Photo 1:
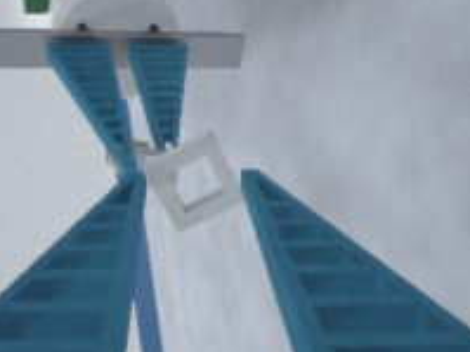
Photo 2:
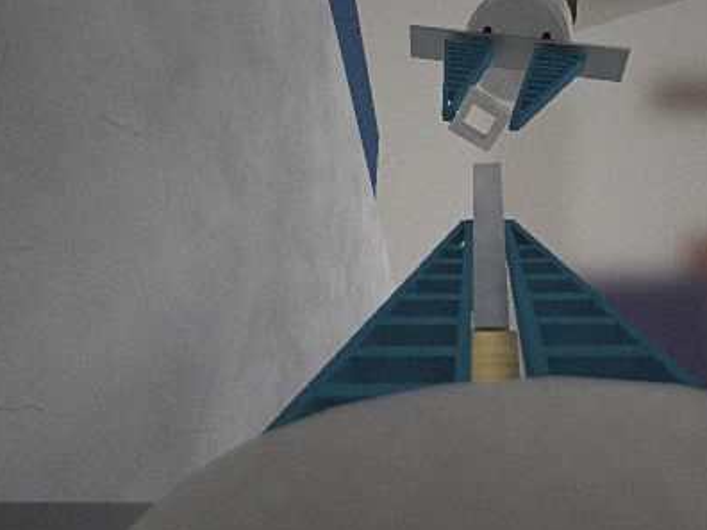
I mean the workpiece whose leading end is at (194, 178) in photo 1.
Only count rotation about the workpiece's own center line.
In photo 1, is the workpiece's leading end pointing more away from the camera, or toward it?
away
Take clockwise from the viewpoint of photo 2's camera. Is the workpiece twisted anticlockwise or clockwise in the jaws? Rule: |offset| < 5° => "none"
clockwise
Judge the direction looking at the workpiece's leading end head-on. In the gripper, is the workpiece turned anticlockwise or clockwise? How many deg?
clockwise, 26.4°
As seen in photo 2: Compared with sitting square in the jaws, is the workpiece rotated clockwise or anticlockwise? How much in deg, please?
clockwise, 26.4°
